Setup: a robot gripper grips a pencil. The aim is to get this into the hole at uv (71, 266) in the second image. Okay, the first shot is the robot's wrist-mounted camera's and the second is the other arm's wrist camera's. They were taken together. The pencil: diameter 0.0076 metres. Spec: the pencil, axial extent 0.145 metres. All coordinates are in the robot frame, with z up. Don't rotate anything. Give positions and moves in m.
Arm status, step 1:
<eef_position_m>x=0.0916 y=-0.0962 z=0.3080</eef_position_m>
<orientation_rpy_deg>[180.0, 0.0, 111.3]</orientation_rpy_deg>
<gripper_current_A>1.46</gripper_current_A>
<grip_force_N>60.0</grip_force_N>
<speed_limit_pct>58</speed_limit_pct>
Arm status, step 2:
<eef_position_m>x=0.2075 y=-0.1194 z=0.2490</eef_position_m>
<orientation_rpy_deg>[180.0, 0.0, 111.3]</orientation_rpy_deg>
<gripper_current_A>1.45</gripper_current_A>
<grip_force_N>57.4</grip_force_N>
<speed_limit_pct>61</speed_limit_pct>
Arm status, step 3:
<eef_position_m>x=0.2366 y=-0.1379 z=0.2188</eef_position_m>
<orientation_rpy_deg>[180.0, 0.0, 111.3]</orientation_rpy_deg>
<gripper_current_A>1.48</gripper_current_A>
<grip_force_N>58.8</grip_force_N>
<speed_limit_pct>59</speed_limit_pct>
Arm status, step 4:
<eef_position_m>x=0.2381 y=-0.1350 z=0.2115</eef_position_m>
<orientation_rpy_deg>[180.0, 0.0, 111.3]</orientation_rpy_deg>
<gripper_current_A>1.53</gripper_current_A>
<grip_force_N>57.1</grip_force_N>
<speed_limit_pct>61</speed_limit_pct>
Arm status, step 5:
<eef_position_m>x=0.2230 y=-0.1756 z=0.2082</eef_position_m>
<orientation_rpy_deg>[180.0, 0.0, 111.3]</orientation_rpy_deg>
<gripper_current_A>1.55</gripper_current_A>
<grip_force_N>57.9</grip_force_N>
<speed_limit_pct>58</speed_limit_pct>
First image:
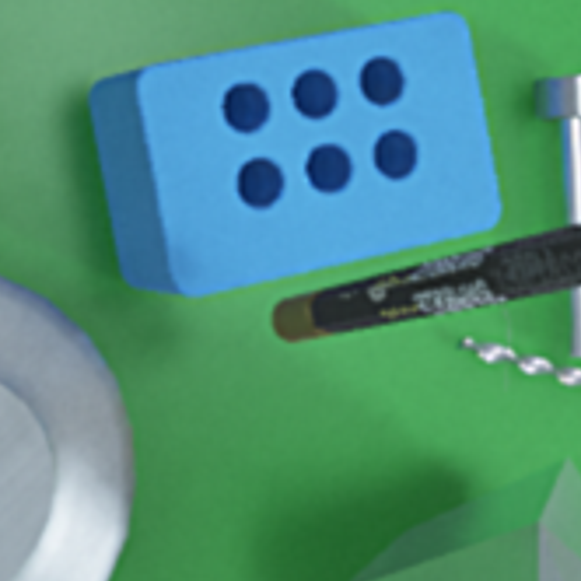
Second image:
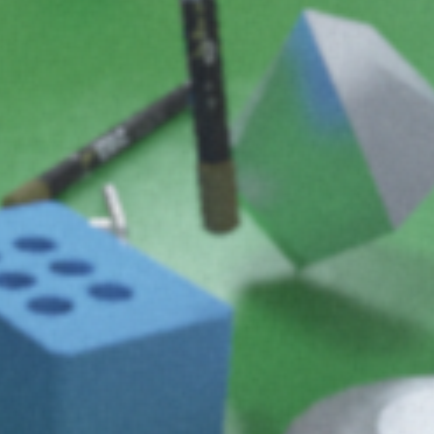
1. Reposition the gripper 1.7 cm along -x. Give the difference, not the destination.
x=-0.0170 y=0.0000 z=0.0000
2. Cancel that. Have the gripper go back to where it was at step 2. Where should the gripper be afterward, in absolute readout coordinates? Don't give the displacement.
x=0.2075 y=-0.1194 z=0.2490
